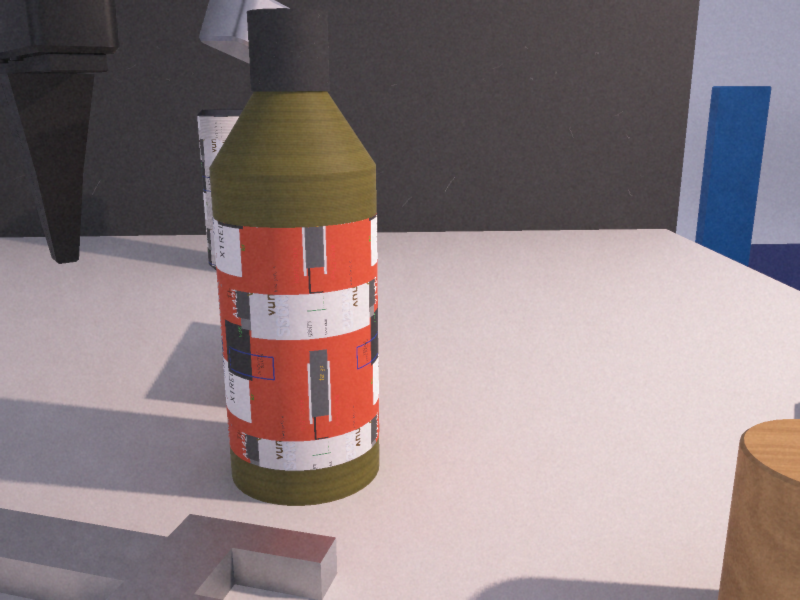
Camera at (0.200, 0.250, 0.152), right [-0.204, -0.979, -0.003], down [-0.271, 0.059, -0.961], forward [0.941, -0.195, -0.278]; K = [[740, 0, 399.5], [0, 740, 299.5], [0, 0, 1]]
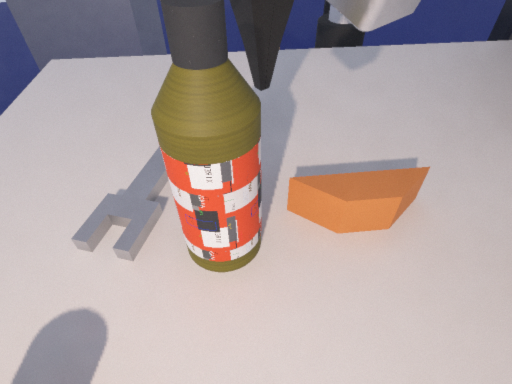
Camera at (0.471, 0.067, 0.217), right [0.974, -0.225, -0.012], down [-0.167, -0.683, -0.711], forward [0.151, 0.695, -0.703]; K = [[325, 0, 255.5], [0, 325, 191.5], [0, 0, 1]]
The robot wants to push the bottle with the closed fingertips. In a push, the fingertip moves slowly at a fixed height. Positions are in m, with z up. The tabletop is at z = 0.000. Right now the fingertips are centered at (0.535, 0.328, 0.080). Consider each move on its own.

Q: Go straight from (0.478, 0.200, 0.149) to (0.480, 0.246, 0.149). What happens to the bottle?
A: It starts to tip over.

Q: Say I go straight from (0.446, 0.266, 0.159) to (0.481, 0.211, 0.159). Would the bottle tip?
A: Yes

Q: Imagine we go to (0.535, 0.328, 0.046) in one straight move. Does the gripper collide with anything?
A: No.
